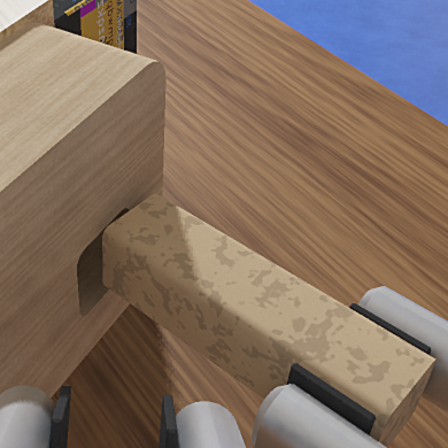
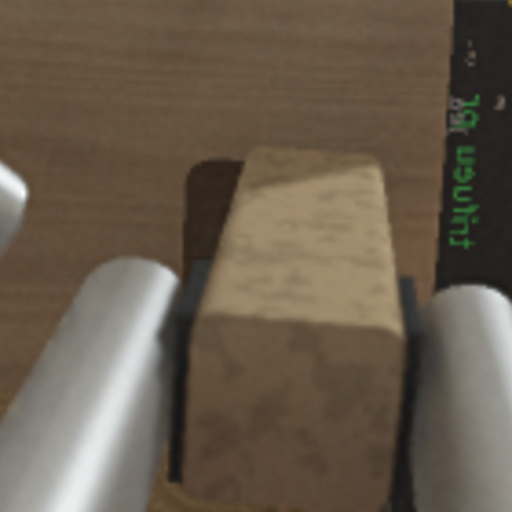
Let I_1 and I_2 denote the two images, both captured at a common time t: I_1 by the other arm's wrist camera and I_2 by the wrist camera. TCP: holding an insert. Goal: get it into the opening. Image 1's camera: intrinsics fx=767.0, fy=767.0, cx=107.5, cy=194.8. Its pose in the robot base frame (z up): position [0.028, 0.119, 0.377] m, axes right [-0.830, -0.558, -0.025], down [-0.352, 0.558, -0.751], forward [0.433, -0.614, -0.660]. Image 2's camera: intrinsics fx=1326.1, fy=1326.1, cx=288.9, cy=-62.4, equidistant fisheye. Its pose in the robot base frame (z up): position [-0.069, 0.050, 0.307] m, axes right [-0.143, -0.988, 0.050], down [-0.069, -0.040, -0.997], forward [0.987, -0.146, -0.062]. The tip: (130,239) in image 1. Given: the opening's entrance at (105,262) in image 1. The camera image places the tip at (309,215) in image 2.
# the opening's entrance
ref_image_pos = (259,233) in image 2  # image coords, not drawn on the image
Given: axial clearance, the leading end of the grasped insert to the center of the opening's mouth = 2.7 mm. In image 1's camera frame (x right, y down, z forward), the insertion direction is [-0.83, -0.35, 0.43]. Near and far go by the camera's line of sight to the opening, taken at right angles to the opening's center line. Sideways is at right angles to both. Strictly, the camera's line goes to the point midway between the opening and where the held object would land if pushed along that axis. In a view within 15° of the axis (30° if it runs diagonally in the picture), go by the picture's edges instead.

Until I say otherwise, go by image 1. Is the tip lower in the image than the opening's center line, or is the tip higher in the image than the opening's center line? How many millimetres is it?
higher, 6.6 mm
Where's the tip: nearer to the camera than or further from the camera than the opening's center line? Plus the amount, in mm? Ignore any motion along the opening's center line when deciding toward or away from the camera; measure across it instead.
further, 1.2 mm
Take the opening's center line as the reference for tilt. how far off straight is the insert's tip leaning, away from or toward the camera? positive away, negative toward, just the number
+7°
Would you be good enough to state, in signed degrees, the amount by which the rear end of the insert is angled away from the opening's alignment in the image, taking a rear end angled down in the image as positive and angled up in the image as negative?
+8°
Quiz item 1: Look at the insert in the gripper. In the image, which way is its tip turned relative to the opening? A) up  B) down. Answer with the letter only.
A
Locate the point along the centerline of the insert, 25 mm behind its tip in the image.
(224,301)
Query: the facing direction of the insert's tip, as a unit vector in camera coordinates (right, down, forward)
[-0.72, -0.45, 0.54]
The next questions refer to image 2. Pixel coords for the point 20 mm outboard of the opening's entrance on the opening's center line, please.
(280,283)
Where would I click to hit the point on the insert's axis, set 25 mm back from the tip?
(304,276)
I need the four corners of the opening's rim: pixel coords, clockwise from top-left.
(186,159), (338,161), (329,304), (181,304)
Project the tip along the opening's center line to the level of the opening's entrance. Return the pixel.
(305,210)
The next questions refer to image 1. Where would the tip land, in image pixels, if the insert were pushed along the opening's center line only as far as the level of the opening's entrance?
(120,234)
